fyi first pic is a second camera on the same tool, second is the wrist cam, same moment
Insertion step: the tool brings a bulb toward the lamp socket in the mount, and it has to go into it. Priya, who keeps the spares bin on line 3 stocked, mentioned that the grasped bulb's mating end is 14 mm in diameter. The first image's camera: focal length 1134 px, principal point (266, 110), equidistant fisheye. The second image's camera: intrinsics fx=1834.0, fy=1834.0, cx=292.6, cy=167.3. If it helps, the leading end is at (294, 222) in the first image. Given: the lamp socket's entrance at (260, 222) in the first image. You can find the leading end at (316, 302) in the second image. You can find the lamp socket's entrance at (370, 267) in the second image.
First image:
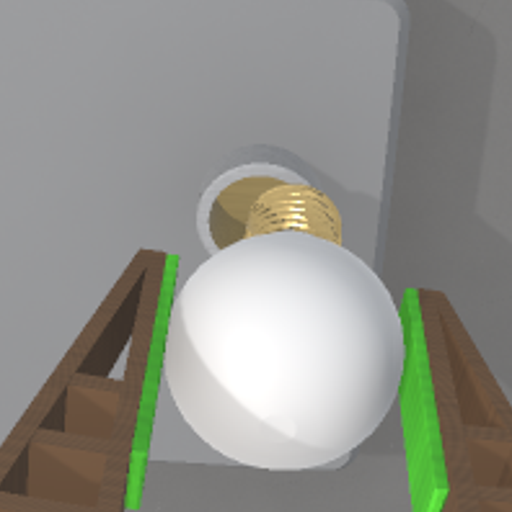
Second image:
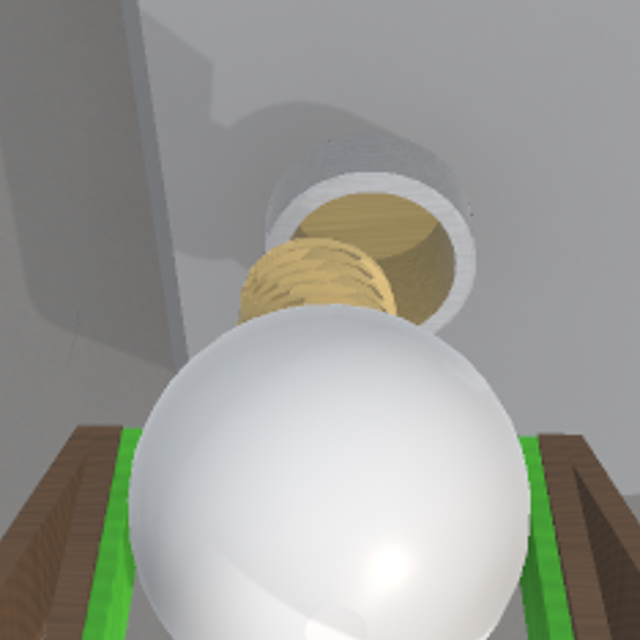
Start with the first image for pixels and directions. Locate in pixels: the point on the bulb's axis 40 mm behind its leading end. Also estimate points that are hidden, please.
(280, 395)

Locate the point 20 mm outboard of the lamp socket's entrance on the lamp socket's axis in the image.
(257, 289)

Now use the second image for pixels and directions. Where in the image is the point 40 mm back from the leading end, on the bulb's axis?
(333, 576)

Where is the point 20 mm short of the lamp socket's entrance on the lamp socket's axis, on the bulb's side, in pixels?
(373, 397)

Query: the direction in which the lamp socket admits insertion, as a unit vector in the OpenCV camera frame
[0.02, -0.47, 0.88]

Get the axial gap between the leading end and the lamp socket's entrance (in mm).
2.6 mm

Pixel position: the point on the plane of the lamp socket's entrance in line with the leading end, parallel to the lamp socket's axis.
(316, 286)

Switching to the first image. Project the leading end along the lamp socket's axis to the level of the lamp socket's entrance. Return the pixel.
(294, 214)

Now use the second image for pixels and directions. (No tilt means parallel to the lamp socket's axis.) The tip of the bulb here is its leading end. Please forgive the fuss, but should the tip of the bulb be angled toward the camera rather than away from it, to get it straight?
Yes

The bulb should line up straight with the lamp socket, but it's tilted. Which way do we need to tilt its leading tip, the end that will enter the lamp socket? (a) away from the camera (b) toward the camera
b

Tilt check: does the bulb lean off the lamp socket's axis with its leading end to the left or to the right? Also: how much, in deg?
left, 2 deg

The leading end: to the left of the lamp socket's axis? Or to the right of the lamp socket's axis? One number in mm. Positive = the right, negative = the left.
-4.8

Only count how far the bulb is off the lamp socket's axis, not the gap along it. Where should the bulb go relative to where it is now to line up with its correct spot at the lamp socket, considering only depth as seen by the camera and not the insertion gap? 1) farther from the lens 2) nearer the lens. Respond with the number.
2

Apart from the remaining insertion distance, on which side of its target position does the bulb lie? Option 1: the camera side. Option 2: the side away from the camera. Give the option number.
2

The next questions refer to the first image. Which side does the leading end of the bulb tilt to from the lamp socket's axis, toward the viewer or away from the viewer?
toward

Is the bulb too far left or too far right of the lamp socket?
right

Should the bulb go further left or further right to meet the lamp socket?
left
